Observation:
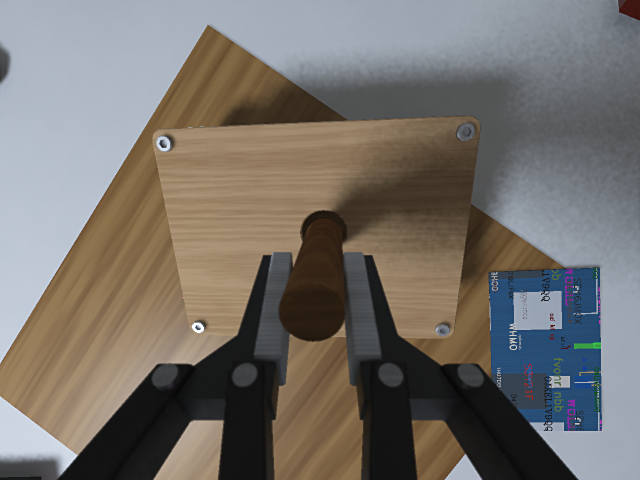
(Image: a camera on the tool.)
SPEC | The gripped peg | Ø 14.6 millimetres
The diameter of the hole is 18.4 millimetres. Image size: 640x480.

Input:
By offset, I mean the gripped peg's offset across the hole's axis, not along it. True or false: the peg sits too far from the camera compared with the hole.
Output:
True
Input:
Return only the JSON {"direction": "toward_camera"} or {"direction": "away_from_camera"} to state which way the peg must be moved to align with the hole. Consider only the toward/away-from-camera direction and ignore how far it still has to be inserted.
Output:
{"direction": "toward_camera"}
